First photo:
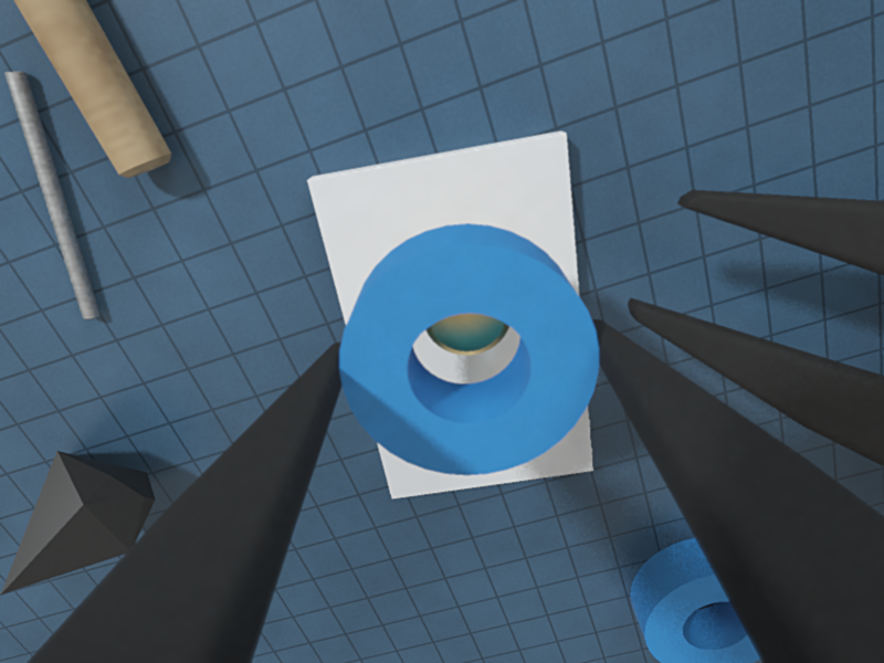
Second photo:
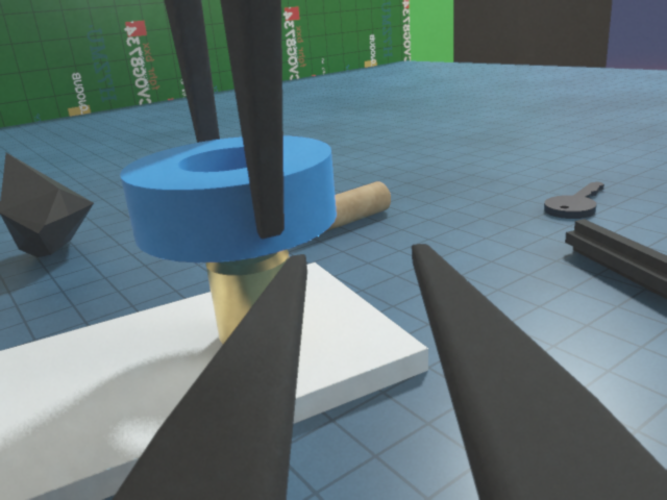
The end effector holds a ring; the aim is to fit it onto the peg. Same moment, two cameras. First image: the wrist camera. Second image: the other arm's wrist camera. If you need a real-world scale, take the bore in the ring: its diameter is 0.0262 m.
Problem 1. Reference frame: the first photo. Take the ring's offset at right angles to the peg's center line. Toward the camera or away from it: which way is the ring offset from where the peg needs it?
Away
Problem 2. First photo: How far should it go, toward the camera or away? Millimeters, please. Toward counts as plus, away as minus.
+1 mm
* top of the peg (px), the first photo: x=467, y=317
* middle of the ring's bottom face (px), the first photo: x=465, y=335
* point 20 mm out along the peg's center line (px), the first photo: x=471, y=352
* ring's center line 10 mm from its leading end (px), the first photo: x=467, y=354
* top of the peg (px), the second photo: x=246, y=251
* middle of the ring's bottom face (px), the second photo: x=237, y=222
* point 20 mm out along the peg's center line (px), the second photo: x=236, y=182
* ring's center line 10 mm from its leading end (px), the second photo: x=232, y=187
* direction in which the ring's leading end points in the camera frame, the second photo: [0.08, 0.92, 0.38]
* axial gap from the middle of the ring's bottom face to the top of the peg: 9 mm
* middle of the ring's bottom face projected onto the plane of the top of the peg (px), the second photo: x=242, y=251
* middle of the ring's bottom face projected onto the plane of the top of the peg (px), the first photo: x=464, y=321
